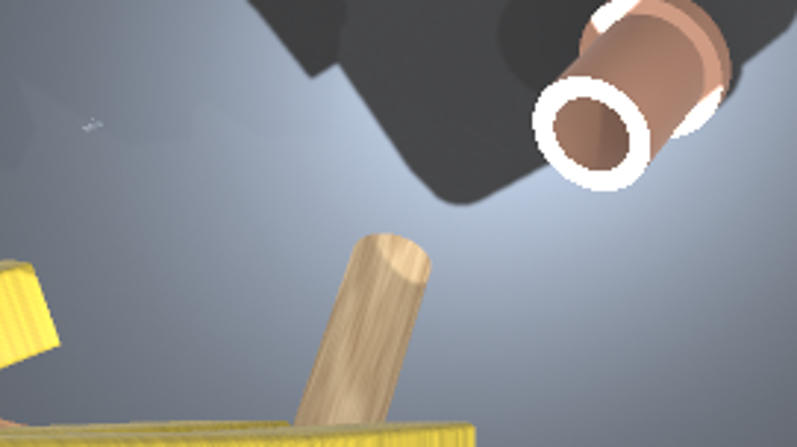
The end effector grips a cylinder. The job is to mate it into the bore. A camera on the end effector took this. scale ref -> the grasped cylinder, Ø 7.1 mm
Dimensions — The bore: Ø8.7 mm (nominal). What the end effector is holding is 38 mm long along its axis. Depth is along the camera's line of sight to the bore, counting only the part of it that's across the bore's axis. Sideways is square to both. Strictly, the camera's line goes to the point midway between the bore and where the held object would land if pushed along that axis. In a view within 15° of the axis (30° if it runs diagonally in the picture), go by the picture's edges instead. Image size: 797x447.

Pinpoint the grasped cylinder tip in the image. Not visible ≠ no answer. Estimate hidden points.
x=392, y=260
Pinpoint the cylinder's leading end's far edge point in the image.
x=373, y=279
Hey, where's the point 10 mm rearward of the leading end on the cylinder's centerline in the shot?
x=365, y=343
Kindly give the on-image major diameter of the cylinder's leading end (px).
81
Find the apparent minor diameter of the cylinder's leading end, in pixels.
50
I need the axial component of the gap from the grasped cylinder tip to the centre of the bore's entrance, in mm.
32.1
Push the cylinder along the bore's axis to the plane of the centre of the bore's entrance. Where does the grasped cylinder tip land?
x=537, y=110
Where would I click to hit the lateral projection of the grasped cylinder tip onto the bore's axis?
x=454, y=288
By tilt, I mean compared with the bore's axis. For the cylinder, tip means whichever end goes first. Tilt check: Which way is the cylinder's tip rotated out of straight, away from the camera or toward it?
The tip is rotated 5° toward the camera.
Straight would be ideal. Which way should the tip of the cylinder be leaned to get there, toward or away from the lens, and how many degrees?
Away from the lens, 5°
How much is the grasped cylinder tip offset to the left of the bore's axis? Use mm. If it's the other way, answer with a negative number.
5.8
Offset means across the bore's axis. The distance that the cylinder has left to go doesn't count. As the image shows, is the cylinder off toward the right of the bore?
No
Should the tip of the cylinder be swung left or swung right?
It should be swung right.
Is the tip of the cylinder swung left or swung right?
It's swung left.
